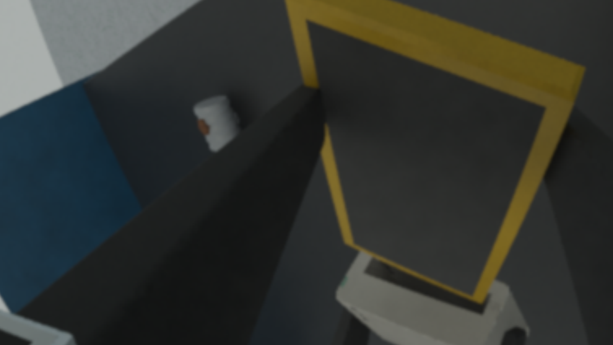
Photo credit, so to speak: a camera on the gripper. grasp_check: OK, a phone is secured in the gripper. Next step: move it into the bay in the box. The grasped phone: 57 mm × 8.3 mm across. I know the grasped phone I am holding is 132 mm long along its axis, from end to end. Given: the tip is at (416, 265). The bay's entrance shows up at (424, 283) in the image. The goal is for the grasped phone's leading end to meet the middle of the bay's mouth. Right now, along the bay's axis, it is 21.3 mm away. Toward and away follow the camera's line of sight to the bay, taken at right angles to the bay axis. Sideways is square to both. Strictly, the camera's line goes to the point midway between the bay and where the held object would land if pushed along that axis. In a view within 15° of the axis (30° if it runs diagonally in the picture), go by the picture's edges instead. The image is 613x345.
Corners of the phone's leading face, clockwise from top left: (356, 230), (485, 286), (479, 300), (349, 243)
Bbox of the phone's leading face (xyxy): [349, 230, 485, 300]
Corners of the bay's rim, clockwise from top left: (373, 254), (492, 293), (482, 315), (362, 272)
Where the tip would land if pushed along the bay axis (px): (433, 287)
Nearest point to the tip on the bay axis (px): (407, 262)
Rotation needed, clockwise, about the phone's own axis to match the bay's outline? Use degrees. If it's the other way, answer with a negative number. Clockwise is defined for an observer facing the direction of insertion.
1
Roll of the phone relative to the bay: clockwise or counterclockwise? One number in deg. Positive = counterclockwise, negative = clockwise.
1
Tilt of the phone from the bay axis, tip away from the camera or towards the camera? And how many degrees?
18 degrees away
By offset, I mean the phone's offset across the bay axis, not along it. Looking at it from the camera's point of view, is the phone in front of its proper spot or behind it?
front
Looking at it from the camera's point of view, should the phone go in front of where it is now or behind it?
behind
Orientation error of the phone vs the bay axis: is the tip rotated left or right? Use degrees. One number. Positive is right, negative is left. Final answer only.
-11
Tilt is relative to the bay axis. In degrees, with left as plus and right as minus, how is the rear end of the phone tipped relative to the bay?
-11°
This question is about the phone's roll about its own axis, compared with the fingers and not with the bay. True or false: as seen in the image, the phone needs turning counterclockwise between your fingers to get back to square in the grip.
True
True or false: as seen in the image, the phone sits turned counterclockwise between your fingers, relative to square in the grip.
False
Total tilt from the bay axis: 21 degrees
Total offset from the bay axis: 4.3 mm
